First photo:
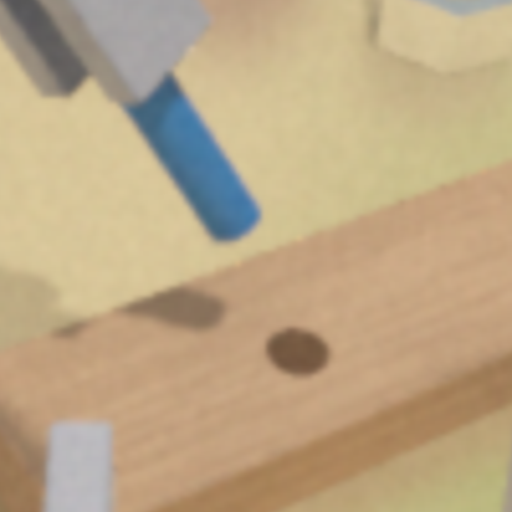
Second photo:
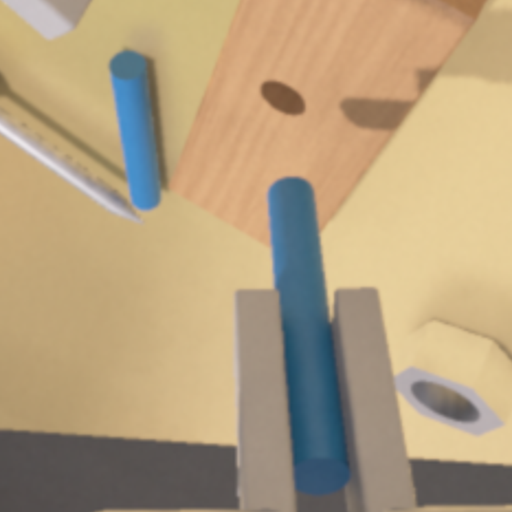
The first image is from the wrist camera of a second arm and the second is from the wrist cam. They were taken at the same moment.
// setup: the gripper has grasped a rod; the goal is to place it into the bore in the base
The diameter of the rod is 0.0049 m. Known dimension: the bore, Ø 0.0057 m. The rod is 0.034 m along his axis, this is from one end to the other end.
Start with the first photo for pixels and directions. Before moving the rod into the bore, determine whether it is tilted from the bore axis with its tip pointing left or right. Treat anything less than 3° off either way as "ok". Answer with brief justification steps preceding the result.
Tip at [235, 223]
10 mm back along its center line: [177, 136]
If it were straight, that would be at [249, 131]
The difference has a component of 70.2 px left
At about 12.46 px/mm, that's 70.2 / 12.46 = 5.6 mm
Its back end leans asin(5.6 / 10) = 34° that way, so its tip points right
Answer: right
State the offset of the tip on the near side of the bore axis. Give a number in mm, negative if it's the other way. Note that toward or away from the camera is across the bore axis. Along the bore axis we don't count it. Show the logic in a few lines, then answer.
The first photo: tip at [235, 223], bore at [297, 351]
The second photo: tip at [290, 194], bore at [282, 98]
Let g be the gap along the axis, d the offset away from the first photo's camera, and s the offset to the right in the first photo
s ≈ -7.1 mm
In the first photo it looks 9.5 mm out along the axis: 0.69 g + 0.72 d + 0.03 s = 9.5
In the second photo it looks 5.8 mm across the axis (right is positive): 0.78 d - 0.63 s = 5.8
Solving: g = 12.3 mm, d = 1.7 mm
Answer: -1.7
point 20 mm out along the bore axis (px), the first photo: [331, 181]
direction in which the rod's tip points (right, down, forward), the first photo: [0.49, 0.70, 0.52]
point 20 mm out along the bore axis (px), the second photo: [197, 239]
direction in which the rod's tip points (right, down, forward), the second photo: [0.00, -0.62, 0.79]
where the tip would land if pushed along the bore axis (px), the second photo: [340, 107]
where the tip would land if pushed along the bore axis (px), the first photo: [220, 324]
